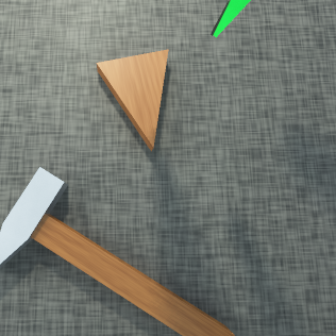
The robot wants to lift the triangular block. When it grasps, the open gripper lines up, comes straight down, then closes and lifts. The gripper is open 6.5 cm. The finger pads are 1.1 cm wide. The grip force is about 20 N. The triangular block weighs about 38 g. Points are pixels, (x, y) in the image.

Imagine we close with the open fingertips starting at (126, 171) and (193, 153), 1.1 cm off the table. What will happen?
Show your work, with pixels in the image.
Way in: clear.
Between the pads: nothing. They close 0.8 cm to the side of it.
Answer: The fingers miss it, and close on air.
